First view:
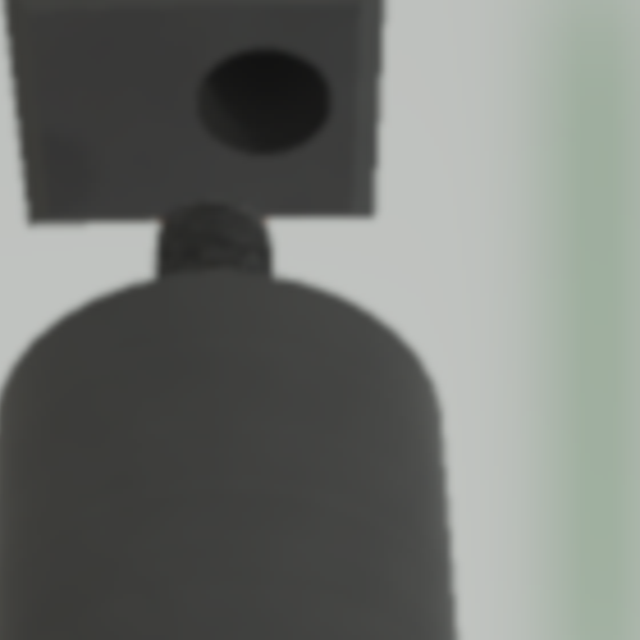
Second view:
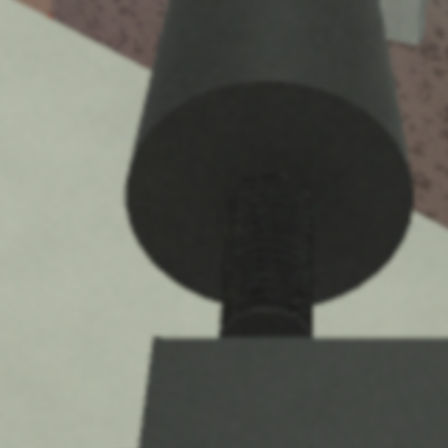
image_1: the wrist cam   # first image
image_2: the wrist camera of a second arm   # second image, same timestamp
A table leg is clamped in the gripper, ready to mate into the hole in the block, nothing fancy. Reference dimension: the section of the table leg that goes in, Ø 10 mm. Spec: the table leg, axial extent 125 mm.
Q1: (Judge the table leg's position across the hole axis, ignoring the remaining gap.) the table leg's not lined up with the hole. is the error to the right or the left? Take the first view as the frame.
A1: to the left
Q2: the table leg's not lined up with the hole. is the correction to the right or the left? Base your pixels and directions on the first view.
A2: to the right
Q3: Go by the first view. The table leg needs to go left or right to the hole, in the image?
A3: Right
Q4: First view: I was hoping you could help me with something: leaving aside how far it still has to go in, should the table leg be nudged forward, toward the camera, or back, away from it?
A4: forward
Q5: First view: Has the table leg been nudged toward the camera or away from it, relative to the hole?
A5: Away from it
